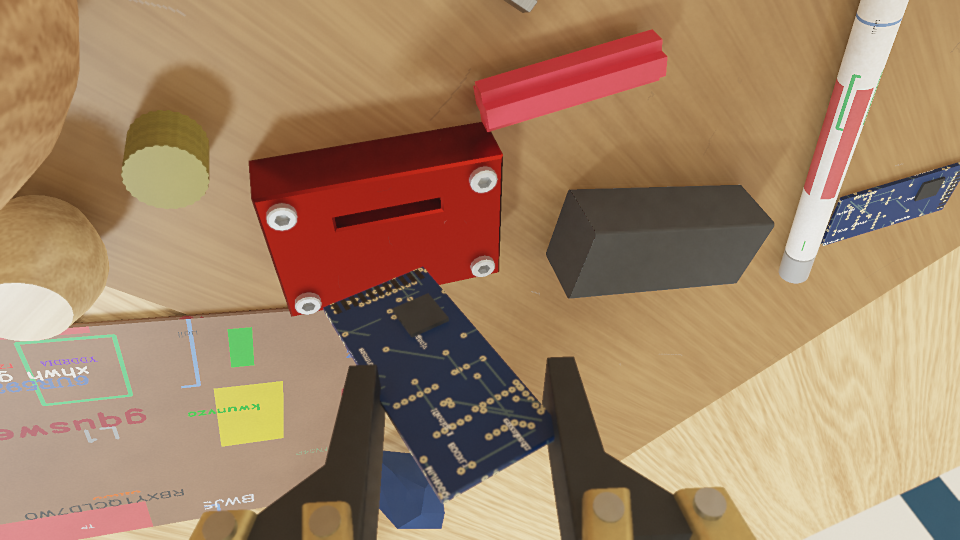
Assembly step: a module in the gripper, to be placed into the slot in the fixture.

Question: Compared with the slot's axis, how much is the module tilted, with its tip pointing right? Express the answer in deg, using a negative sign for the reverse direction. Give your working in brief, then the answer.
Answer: Tip at (374, 288)
50 mm back along its center line: (493, 449)
If it were straight, that would be at (424, 496)
The difference has a component of 78.0 px right
At about 5.82 px/mm, that's 78.0 / 5.82 = 13.4 mm
Its rear end leans asin(13.4 / 50) = 16° that way, so its tip points left
So: -16
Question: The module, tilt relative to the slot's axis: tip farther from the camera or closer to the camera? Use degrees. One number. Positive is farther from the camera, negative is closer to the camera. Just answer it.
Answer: 6
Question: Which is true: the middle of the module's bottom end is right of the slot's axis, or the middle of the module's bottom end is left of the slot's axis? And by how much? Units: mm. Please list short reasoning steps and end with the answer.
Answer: Tip at (374, 288), slot at (389, 214)
Gap along the axis ≈ 22.3 mm
Pushed straight in, it lands at (359, 223)
Its miss has a component of 31.7 px left
Scale that way ≈ 4.07 px/mm
Offset = 31.7 / 4.07 = 7.8 mm
So: 7.8 mm left
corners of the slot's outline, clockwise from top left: (334, 219), (441, 198), (441, 210), (337, 230)
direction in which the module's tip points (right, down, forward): [-0.52, -0.54, 0.67]
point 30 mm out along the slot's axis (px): (415, 303)
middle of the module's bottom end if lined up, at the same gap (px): (408, 278)
